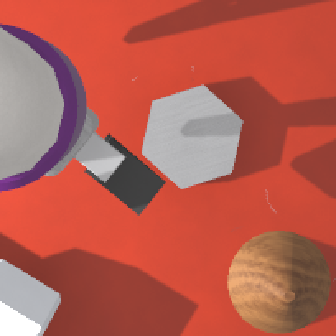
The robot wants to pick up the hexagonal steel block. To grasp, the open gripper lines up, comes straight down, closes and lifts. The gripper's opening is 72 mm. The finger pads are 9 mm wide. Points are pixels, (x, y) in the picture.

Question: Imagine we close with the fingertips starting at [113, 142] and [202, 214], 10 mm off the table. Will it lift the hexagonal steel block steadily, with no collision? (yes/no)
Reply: no
